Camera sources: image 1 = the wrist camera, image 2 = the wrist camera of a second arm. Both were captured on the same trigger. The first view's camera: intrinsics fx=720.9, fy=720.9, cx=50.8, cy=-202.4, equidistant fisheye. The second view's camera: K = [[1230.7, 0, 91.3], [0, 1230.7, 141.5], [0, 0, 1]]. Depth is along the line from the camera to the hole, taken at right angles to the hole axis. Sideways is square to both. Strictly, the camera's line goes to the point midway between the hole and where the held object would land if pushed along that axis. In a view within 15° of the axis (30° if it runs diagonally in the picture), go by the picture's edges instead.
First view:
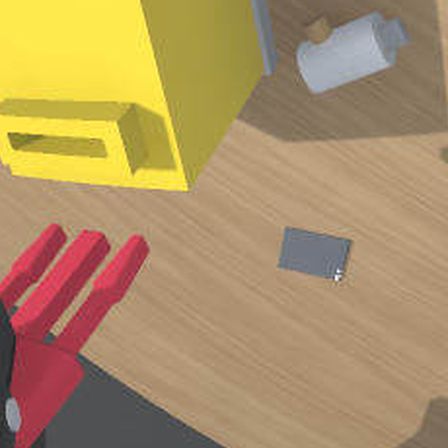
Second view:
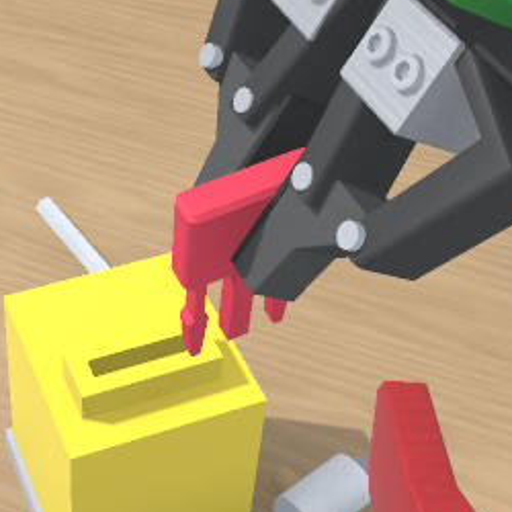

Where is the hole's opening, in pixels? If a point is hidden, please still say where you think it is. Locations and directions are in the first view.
[55, 145]
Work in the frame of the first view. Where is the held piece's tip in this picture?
[98, 237]
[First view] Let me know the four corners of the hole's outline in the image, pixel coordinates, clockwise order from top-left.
[6, 131], [103, 138], [109, 158], [12, 150]
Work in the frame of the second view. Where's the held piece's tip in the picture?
[232, 330]
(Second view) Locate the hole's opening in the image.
[142, 354]
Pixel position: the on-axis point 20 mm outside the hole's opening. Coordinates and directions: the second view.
[145, 288]
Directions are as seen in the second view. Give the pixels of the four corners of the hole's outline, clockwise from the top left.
[86, 361], [189, 332], [198, 347], [94, 377]
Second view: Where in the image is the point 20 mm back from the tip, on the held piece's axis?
[240, 272]
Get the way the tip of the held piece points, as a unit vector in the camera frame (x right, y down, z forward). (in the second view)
[0.02, 0.65, 0.76]
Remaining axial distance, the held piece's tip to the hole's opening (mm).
13.6 mm
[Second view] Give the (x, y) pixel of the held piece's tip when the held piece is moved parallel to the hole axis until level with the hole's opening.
[227, 373]
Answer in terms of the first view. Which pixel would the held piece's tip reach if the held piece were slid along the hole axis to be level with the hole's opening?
[133, 194]
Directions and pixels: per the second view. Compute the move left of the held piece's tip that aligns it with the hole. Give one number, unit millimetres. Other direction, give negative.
17.8
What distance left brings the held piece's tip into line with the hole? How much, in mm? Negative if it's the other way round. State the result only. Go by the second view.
17.8
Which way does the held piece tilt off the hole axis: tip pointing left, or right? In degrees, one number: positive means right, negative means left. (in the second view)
0
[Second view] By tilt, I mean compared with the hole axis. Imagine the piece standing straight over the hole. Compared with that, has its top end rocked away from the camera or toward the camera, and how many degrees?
Toward the camera, 9 degrees.
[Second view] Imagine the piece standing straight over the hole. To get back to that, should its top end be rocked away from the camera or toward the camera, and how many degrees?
Away from the camera, 9 degrees.
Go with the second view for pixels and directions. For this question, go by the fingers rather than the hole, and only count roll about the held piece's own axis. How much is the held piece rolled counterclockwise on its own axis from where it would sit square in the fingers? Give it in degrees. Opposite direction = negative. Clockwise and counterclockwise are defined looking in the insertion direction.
4
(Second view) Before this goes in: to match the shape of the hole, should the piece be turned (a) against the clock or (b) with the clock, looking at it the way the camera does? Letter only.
b
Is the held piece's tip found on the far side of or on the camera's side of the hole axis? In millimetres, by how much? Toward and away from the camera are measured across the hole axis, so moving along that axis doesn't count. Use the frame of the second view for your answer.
3.1 mm to the camera's side
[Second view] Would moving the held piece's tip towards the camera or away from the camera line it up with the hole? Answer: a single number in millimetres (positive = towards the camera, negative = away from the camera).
-3.1
